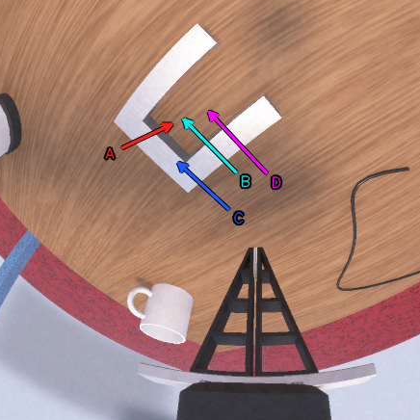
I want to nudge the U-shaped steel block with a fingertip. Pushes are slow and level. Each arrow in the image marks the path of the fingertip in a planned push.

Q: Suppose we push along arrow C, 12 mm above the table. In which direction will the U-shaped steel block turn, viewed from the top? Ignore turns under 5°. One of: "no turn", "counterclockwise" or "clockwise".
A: clockwise
